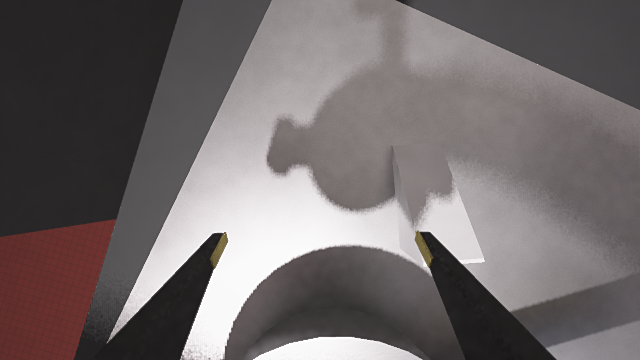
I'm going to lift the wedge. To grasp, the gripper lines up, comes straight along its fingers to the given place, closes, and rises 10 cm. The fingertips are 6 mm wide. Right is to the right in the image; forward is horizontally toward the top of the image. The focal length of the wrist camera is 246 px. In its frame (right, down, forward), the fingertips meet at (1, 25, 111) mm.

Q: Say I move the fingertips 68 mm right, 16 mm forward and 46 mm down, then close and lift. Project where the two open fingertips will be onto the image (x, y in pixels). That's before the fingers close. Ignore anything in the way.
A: (361, 196) and (494, 195)

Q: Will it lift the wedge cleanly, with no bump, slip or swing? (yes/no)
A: yes
